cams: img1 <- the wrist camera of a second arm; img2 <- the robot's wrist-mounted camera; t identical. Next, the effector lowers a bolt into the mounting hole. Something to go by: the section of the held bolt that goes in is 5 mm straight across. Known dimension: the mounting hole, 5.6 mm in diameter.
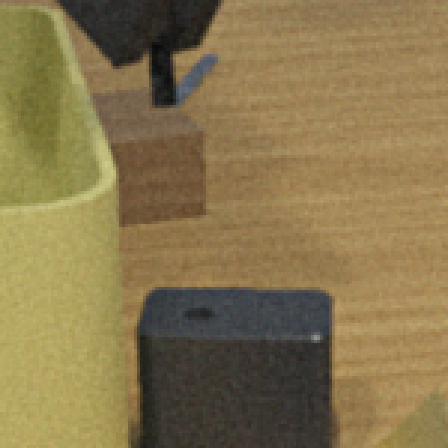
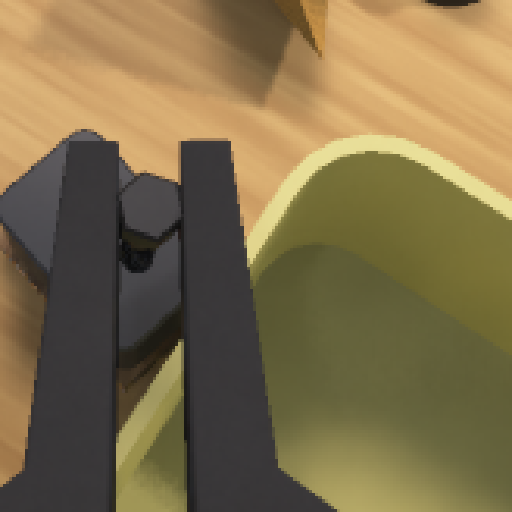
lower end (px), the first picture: (165, 104)
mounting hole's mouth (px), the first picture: (199, 313)
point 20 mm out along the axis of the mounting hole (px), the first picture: (196, 211)
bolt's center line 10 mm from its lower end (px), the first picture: (160, 51)
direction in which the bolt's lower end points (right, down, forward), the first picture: [0.11, 0.93, 0.34]
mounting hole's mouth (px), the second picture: (137, 257)
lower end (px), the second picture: (136, 253)
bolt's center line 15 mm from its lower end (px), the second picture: (143, 230)
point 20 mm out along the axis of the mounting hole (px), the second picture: (135, 232)
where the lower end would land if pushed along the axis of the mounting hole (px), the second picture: (139, 298)
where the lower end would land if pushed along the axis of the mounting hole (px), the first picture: (172, 303)
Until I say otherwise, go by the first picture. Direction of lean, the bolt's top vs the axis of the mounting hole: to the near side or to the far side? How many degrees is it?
near side, 3°
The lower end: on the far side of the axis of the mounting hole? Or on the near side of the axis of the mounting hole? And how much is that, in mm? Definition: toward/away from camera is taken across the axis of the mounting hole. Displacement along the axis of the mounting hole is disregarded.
far side, 5 mm
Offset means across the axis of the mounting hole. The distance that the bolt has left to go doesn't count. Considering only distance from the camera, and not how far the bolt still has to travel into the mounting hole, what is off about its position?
It is too far from the camera
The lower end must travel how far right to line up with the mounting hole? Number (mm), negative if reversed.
5
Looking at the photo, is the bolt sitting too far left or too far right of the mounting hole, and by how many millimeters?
Too far left, 5 mm
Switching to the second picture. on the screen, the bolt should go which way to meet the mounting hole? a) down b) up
b
